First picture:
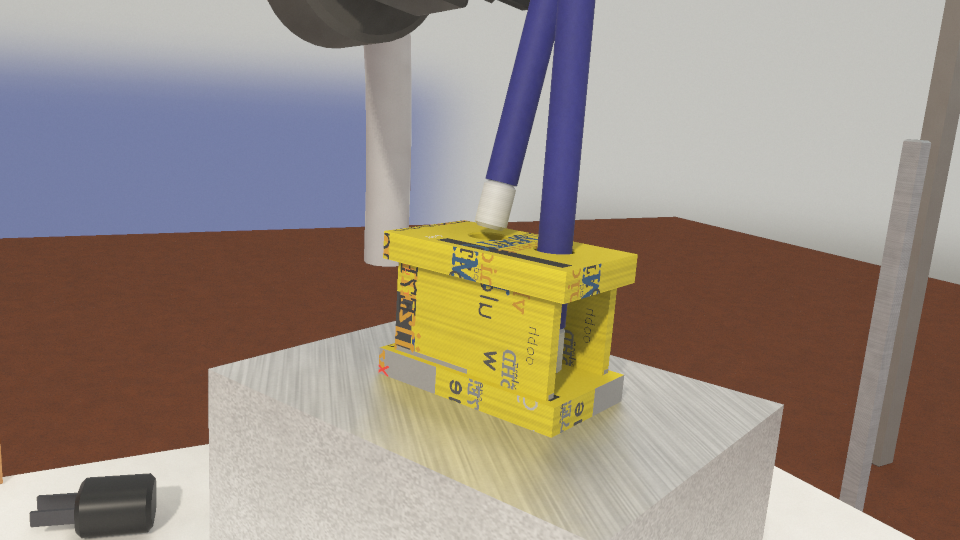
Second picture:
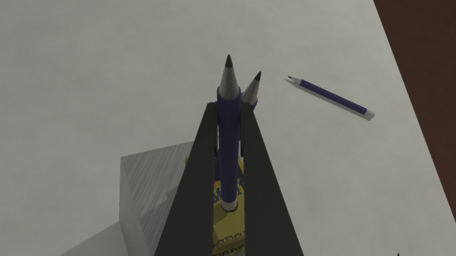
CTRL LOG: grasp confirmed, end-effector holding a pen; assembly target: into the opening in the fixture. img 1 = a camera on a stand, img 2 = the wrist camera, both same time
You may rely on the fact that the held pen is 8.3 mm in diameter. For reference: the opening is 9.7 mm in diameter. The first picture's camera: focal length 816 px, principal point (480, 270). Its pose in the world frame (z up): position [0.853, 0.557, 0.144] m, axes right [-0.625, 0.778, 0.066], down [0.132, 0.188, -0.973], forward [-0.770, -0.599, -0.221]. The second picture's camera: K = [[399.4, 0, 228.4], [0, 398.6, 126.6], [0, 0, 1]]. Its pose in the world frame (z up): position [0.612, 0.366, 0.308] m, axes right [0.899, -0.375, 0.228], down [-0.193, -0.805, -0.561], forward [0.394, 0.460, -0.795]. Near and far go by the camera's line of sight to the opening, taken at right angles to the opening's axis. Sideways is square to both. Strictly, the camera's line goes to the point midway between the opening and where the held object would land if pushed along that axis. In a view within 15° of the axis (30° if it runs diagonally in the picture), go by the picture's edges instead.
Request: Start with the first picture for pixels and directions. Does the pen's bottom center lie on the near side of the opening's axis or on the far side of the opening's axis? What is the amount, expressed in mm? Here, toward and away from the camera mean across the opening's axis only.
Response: 1.2 mm to the far side
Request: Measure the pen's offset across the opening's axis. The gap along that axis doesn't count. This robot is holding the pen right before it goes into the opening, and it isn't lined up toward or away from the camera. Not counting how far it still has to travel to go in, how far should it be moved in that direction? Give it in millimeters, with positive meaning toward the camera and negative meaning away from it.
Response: +1.2 mm
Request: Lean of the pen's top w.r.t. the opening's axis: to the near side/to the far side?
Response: far side
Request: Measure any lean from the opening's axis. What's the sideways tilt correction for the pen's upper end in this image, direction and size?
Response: Left, 10°
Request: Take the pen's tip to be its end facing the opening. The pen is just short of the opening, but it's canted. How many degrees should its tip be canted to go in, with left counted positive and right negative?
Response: -10°
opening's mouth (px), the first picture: (488, 236)
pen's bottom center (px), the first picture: (489, 228)
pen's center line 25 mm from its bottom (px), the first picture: (514, 131)
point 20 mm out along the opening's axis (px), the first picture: (493, 156)
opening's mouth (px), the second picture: (229, 204)
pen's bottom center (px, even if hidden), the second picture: (228, 204)
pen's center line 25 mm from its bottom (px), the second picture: (228, 185)
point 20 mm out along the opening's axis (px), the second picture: (238, 188)
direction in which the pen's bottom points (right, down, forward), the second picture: [0.00, 0.54, 0.84]
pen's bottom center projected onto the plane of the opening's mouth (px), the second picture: (228, 205)
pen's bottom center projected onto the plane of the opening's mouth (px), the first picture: (489, 235)
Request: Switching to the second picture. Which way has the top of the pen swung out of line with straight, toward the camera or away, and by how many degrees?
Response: Toward the camera, 8°
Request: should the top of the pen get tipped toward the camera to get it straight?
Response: no
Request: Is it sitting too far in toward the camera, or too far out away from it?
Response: Too far in toward the camera
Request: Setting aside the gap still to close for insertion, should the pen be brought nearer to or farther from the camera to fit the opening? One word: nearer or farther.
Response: farther
